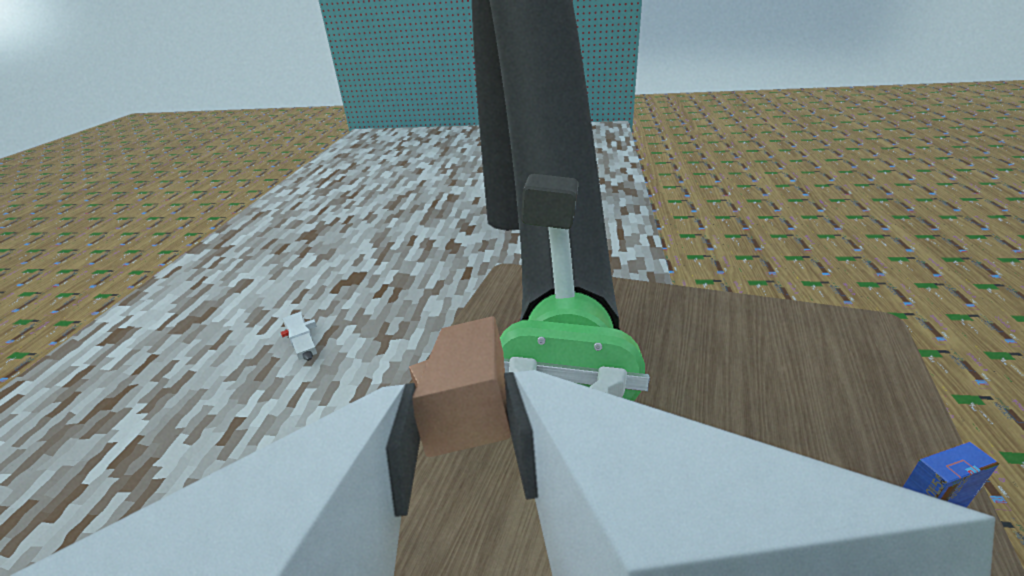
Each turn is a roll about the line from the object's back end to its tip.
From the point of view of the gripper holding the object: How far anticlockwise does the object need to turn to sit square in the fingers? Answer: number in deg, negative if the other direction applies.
-8.3
